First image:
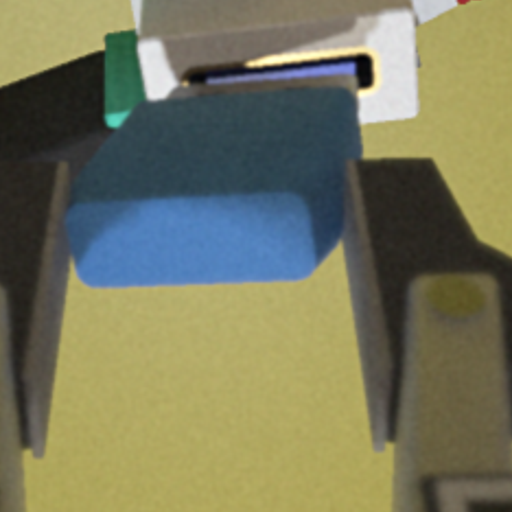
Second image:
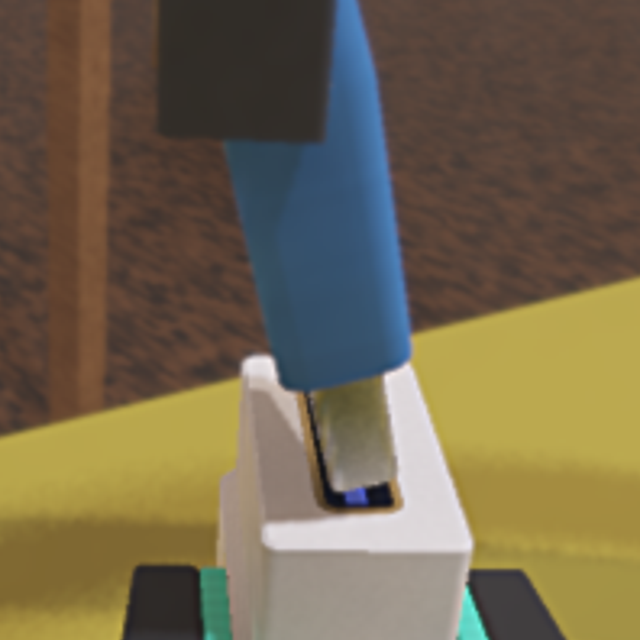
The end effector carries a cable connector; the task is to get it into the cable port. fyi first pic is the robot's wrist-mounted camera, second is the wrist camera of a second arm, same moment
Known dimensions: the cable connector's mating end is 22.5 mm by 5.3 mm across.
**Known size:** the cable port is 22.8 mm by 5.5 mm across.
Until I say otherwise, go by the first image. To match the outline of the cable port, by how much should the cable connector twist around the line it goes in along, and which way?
Clockwise, 2.7°.
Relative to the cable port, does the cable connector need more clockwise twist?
Yes.
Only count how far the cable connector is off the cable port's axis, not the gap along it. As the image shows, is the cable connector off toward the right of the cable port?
No
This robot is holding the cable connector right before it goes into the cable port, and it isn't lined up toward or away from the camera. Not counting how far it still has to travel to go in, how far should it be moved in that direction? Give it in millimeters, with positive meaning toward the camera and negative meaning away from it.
-0.8 mm
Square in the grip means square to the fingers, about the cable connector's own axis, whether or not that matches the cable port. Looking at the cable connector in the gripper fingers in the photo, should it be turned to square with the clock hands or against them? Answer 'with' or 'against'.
with
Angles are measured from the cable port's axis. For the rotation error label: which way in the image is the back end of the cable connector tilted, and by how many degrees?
Left, 11.6°
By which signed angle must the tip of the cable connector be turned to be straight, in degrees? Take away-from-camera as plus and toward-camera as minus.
-14.7°
